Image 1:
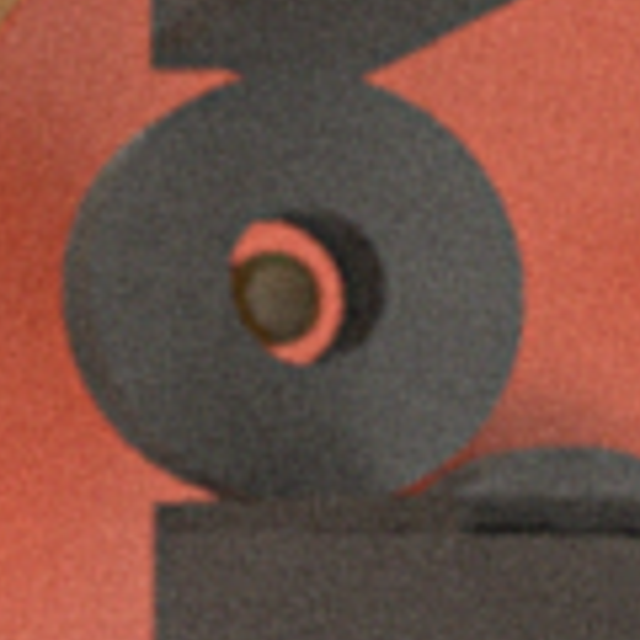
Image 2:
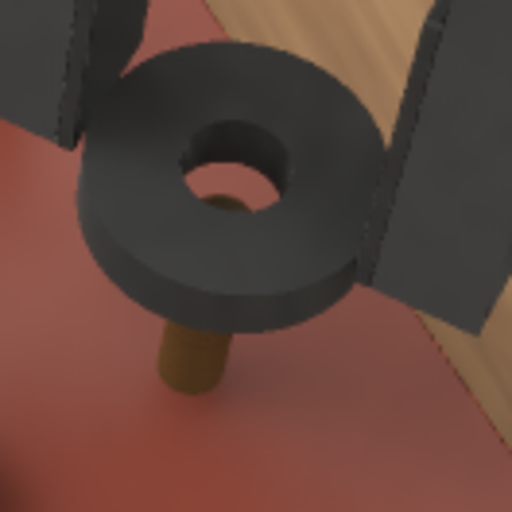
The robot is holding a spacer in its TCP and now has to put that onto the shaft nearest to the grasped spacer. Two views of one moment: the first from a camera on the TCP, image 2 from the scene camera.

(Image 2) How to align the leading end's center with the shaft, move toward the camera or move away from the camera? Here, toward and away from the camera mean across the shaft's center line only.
Toward
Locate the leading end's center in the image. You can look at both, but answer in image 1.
[265, 296]
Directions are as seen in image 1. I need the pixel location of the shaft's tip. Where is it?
[281, 296]
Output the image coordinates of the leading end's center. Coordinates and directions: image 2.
[227, 207]
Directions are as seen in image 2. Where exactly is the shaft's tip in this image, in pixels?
[222, 217]
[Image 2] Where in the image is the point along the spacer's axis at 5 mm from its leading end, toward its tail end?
[233, 179]
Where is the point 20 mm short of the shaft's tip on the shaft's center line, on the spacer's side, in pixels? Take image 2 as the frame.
[247, 102]
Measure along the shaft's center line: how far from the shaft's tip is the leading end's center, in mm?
0.1 mm
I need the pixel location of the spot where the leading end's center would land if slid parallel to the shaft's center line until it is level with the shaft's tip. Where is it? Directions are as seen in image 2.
[227, 208]
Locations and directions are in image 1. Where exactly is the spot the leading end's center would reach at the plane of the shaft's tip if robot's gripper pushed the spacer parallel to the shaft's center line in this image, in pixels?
[264, 297]
